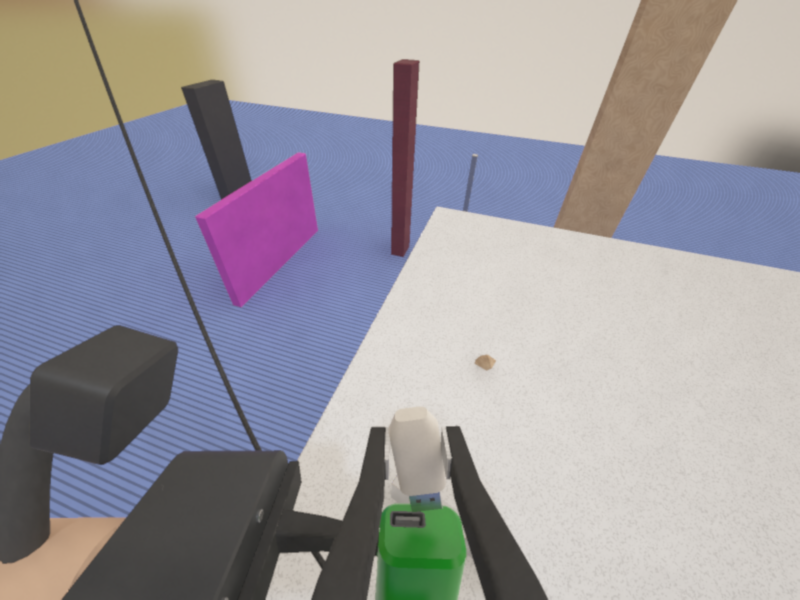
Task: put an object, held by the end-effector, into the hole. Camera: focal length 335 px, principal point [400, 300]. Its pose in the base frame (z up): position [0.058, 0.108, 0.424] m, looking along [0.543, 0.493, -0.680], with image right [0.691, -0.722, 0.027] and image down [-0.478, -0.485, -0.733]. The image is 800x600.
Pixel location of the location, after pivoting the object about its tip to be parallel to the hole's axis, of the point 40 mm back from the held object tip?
[437, 422]
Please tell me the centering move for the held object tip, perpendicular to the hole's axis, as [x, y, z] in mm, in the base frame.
[-3.9, 5.6, -0.2]
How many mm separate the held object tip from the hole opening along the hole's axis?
9 mm
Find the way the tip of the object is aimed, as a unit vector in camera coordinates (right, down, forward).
[0.15, 0.93, 0.34]
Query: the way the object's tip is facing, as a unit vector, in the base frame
[-0.15, -0.39, -0.91]
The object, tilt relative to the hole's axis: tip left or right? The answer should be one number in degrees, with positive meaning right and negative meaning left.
12
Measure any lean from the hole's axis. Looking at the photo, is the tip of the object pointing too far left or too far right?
It's pointing too far right.
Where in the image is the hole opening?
[407, 519]
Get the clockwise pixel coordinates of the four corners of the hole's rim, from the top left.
[392, 512], [422, 513], [423, 525], [392, 524]
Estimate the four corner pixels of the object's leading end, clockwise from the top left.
[411, 502], [441, 498], [442, 509], [411, 512]
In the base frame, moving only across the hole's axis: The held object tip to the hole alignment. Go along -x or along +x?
-x
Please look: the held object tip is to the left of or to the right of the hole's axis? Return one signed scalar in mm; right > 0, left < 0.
7
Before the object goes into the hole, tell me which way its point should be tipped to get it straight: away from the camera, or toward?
Toward
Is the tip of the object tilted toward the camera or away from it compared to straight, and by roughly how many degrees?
Away from the camera, 2°
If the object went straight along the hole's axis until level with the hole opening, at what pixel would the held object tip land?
[424, 522]
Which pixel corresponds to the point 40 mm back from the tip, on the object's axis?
[412, 423]
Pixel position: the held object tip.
[426, 505]
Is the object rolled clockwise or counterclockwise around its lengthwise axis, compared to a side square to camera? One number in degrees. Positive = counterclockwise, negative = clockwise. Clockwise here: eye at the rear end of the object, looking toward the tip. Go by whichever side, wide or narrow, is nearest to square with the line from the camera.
-4
